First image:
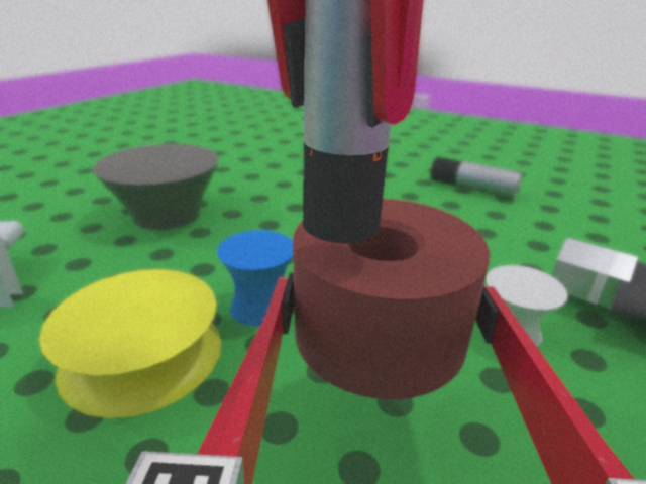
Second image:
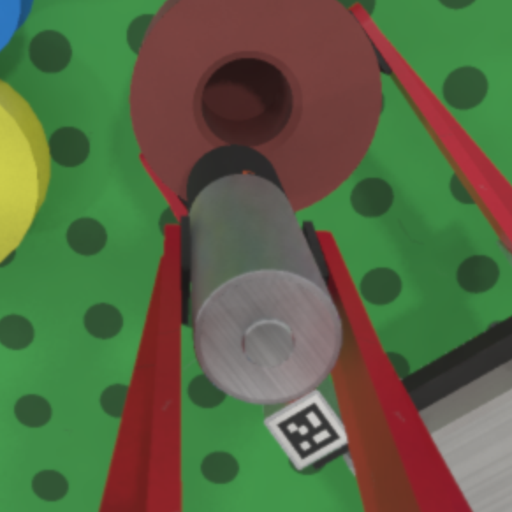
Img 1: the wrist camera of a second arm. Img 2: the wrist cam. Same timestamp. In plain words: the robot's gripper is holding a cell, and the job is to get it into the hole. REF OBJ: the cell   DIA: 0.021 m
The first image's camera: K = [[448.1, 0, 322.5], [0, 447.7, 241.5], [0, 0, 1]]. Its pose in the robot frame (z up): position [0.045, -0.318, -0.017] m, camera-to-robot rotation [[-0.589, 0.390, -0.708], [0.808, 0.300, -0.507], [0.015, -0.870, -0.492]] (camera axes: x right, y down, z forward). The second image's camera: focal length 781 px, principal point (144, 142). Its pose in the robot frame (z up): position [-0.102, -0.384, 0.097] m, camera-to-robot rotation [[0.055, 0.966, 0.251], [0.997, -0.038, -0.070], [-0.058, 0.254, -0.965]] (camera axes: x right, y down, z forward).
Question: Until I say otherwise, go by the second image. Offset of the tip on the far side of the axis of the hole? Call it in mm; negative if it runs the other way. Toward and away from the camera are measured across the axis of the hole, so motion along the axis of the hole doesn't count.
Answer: 15.5

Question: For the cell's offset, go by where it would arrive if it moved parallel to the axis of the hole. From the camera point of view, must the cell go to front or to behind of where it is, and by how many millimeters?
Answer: To front, 15.5 mm

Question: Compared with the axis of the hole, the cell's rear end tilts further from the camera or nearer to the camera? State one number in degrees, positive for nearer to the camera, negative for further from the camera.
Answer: 1

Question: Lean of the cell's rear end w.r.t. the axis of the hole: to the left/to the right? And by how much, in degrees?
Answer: 1° right
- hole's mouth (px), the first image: (383, 238)
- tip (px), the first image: (341, 225)
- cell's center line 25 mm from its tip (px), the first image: (346, 134)
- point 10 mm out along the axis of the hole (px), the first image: (386, 208)
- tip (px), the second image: (232, 188)
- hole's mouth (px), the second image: (247, 105)
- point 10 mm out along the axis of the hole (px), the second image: (251, 115)
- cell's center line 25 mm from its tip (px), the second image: (241, 227)
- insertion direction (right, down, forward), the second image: [0.04, -0.27, 0.96]
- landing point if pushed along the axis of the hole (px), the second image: (229, 174)
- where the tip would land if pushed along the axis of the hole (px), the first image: (339, 257)
